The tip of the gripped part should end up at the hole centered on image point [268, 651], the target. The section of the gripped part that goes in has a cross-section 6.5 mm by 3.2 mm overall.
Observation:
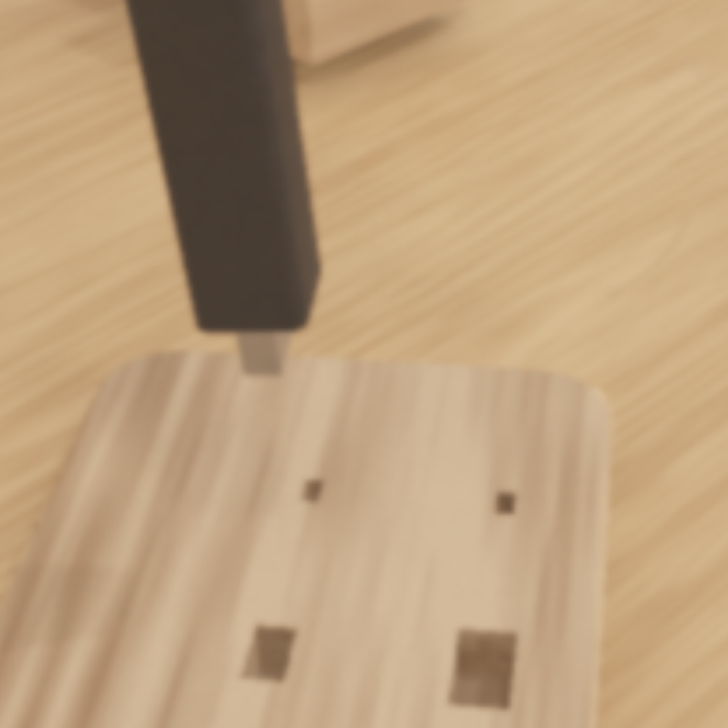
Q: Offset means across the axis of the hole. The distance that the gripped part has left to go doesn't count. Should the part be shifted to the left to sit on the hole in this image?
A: Yes
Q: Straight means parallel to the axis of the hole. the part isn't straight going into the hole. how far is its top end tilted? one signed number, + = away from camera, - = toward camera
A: -4°
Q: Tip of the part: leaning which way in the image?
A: Right
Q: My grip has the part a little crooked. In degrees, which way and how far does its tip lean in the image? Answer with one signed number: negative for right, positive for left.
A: -5°
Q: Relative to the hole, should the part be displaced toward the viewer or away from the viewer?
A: Toward the viewer
